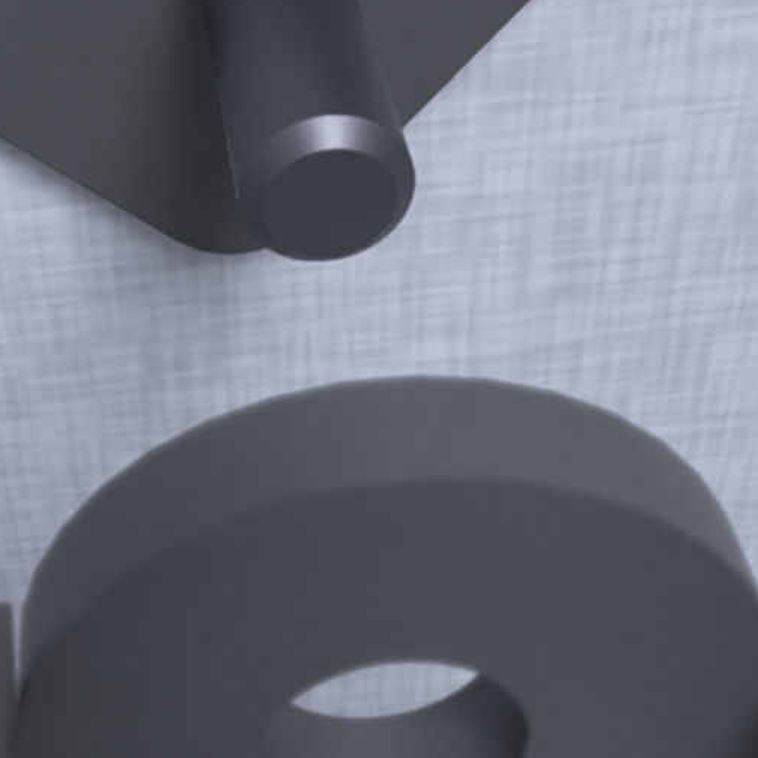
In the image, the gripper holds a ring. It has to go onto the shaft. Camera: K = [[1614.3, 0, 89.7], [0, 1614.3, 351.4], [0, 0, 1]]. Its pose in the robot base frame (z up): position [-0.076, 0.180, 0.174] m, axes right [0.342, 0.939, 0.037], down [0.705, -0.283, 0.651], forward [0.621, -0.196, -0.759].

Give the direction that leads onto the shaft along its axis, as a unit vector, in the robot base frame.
[0.00, 0.00, -1.00]

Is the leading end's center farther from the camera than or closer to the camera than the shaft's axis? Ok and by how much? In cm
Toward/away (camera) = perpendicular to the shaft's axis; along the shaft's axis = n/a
Farther, 0.33 cm

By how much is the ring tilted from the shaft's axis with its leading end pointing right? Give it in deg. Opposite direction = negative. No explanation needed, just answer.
1.2

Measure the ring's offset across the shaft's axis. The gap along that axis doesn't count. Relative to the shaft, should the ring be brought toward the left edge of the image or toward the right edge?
It should be brought toward the right edge.

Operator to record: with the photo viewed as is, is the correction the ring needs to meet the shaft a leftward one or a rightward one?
Rightward

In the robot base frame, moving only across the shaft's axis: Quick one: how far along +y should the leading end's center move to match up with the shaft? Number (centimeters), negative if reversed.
0.46

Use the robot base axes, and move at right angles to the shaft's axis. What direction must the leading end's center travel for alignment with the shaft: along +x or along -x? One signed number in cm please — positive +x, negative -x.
-0.29
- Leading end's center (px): x=374, y=640
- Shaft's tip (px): x=330, y=204
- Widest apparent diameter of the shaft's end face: 135 px
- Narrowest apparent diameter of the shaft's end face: 106 px
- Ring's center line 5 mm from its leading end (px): x=385, y=700
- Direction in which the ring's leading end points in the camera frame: [-0.01, -0.65, 0.76]
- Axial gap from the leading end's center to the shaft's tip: 4.47 cm
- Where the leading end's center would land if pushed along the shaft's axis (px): x=288, y=244
